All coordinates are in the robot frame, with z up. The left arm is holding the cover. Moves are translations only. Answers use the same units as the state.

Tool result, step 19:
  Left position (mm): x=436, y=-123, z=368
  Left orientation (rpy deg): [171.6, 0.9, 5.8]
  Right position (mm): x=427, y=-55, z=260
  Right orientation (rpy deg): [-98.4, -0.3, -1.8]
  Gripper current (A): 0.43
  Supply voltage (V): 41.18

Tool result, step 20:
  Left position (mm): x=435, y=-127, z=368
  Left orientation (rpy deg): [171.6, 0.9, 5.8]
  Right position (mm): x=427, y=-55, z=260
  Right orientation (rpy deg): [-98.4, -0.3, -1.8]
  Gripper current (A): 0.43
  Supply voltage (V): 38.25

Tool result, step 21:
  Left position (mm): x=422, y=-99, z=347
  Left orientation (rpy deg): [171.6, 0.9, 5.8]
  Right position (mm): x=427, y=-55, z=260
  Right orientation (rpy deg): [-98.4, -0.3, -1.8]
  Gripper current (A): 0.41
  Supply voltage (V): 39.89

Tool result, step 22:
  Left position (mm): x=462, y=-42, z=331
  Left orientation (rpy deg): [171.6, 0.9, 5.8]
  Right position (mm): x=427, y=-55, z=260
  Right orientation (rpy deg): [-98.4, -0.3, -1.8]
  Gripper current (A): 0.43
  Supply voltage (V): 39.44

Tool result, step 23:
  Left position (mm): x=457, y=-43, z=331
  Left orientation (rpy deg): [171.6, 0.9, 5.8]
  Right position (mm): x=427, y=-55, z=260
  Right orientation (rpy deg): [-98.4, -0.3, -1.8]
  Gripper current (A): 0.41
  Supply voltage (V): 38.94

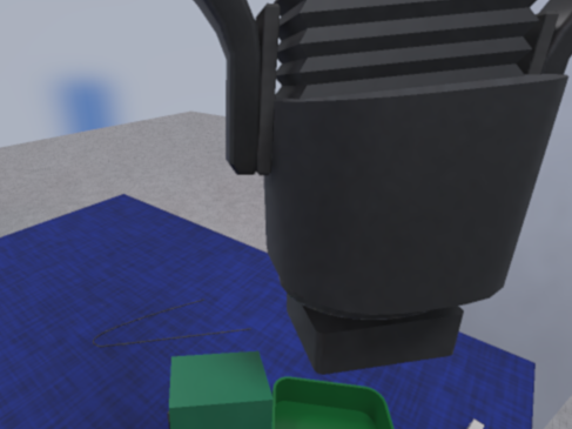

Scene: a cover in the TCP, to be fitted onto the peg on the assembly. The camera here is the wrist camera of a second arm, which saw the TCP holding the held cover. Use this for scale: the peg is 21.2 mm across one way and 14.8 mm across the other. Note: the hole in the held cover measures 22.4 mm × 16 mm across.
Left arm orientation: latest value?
[171.6, 0.9, 5.8]
